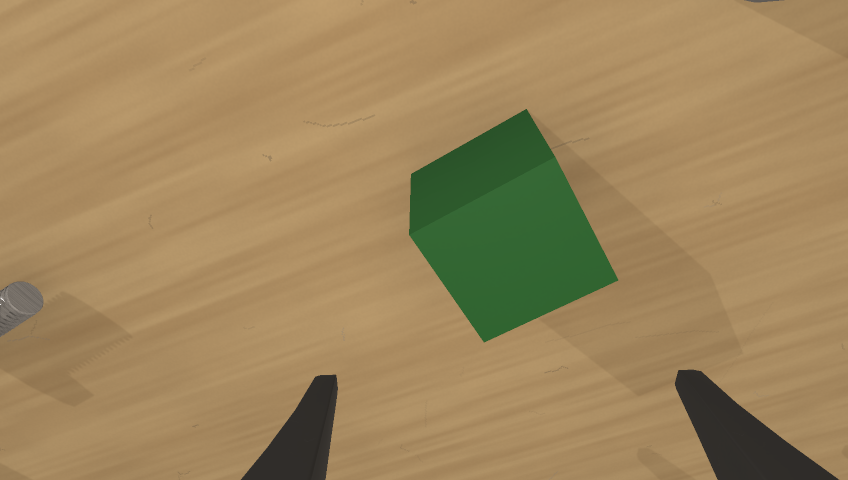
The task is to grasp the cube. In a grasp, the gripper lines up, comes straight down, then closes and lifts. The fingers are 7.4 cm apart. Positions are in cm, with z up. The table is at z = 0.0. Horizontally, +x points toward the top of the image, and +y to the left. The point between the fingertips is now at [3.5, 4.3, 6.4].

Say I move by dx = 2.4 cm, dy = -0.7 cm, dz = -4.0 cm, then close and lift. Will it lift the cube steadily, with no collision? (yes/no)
no
